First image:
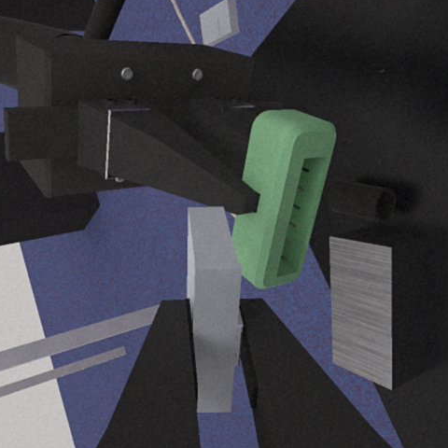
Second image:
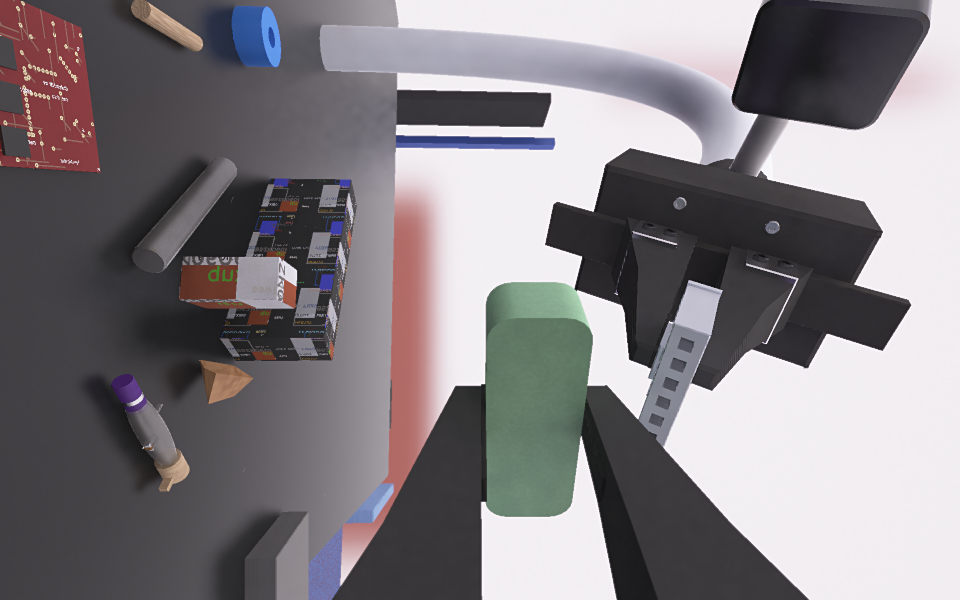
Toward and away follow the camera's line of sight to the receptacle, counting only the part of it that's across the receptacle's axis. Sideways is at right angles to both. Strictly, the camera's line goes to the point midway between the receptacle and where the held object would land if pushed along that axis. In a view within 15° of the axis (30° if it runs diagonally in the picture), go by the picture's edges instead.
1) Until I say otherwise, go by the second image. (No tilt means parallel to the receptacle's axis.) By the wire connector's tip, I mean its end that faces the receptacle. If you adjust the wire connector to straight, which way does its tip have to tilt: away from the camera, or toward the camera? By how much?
Away from the camera, 13 degrees
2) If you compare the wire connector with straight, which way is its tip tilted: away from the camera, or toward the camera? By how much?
Toward the camera, 13 degrees
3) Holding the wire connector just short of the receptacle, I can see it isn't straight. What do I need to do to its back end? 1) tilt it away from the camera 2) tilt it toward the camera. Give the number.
2
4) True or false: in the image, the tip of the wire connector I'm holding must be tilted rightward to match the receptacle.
True
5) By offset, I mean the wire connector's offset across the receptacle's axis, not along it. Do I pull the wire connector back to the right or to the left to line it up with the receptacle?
left
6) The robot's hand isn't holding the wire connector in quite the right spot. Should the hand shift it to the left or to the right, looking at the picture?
It should shift it to the left.
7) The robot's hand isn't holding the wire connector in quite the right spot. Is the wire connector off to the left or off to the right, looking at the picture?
It's off to the right.
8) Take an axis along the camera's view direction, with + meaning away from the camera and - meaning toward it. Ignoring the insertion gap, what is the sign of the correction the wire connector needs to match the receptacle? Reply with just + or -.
-
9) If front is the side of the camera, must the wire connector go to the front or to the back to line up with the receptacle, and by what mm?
To the front, 19.1 mm.
